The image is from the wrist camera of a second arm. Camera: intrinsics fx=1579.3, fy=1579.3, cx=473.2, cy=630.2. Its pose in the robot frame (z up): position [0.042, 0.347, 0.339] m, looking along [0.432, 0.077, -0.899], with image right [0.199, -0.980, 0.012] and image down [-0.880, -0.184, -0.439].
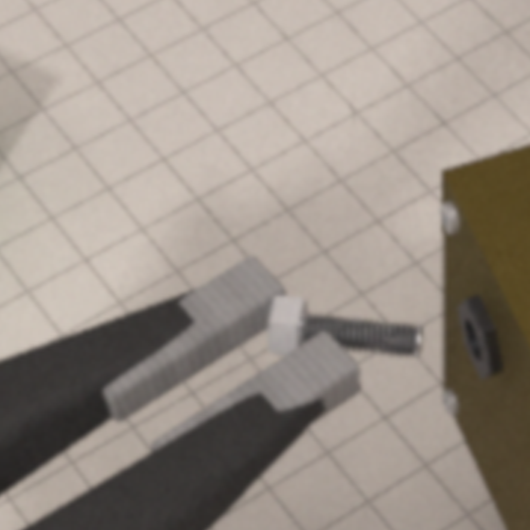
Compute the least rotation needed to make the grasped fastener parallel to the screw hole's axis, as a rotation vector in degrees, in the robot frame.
[0, 0, 29]

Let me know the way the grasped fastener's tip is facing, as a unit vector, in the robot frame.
[0.08, -1.00, 0.00]

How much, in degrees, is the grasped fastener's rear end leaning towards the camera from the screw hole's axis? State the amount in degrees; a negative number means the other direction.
-17

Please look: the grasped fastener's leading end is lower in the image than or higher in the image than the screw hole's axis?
Higher

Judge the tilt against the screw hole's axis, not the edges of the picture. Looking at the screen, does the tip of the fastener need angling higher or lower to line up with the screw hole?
Higher

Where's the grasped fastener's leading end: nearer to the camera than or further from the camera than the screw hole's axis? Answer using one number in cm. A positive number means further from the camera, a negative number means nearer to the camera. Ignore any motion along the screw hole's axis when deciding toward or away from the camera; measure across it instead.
-0.2

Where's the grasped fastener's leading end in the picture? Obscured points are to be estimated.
x=420, y=342

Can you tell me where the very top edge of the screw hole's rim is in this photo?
x=466, y=318

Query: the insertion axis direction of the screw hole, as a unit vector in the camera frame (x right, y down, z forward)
[0.93, -0.33, 0.17]

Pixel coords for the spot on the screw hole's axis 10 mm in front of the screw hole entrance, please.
x=417, y=357

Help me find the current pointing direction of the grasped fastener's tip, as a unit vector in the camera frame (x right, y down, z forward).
[0.99, 0.12, -0.04]

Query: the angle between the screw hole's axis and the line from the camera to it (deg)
77

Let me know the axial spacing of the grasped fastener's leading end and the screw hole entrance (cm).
0.9

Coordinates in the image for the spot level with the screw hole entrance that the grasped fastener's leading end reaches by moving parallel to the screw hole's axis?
x=471, y=325

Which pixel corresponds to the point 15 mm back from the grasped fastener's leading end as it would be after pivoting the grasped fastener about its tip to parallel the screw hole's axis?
x=335, y=368

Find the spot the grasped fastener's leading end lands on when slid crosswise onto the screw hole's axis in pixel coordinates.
x=422, y=356

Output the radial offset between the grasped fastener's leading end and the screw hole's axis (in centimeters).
0.3
